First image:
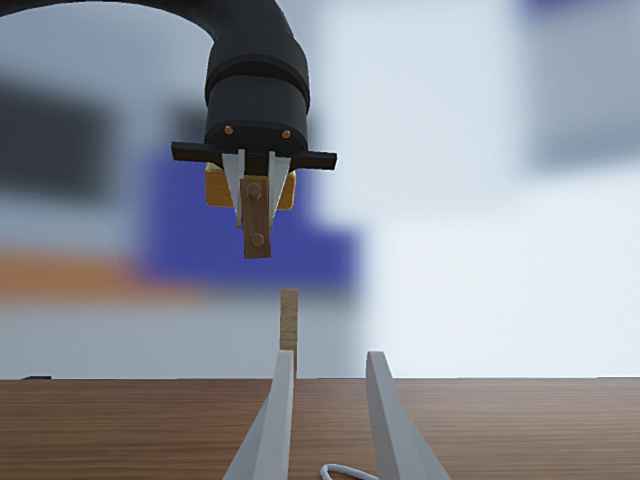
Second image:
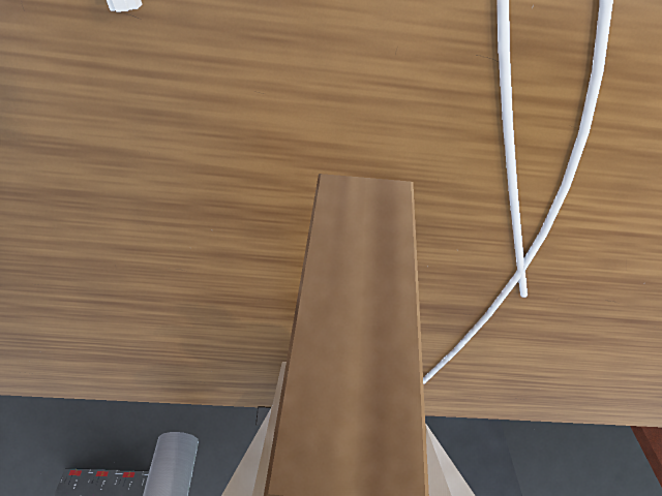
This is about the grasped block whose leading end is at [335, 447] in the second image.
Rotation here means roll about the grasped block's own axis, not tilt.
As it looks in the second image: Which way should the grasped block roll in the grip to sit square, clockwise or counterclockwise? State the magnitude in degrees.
5° counterclockwise
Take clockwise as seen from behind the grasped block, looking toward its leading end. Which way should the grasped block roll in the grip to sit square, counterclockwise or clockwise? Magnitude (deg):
5° counterclockwise
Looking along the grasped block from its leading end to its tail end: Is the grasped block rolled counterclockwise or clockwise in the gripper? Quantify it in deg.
5° counterclockwise
